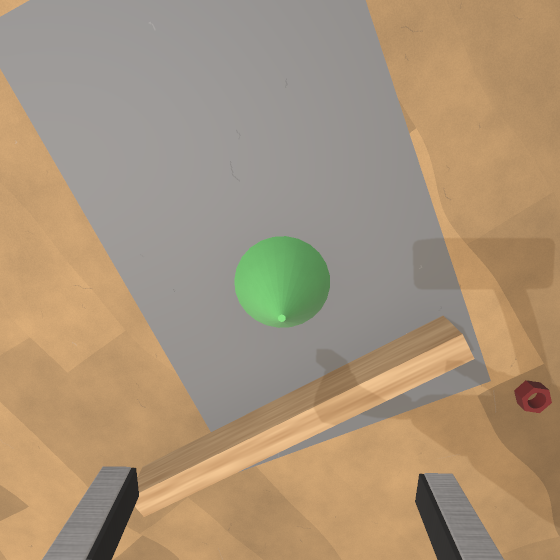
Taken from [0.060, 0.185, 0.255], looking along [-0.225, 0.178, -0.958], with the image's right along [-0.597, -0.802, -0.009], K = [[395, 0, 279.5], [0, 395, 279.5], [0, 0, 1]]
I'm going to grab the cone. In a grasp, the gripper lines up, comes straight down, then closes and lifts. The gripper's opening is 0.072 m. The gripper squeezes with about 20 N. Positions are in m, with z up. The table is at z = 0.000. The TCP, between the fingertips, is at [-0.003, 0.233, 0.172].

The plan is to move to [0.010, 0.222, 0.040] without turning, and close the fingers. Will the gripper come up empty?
Yes

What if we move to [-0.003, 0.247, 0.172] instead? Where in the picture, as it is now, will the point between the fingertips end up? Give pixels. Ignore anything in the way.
[236, 508]

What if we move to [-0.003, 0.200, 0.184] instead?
[401, 451]

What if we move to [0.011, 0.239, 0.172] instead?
[228, 459]

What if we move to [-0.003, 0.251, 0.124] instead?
[242, 408]

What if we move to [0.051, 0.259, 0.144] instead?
[106, 336]

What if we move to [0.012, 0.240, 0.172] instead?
[219, 458]

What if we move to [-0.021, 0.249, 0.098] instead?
[276, 398]
